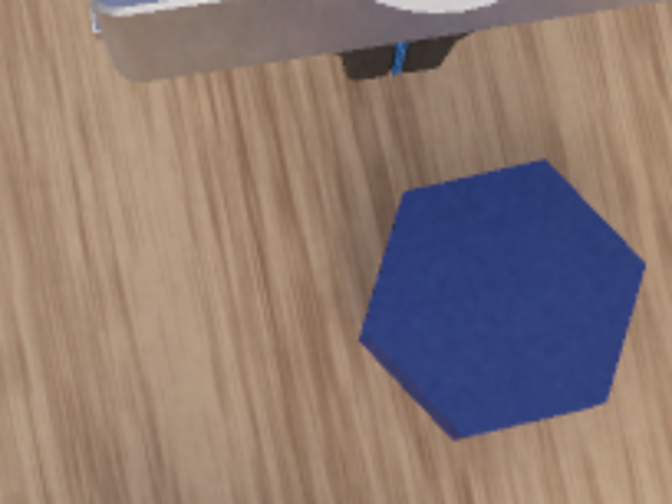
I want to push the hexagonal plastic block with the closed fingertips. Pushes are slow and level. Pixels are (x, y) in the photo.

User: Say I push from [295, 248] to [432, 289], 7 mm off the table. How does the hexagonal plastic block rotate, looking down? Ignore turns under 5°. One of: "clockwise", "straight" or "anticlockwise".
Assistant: straight
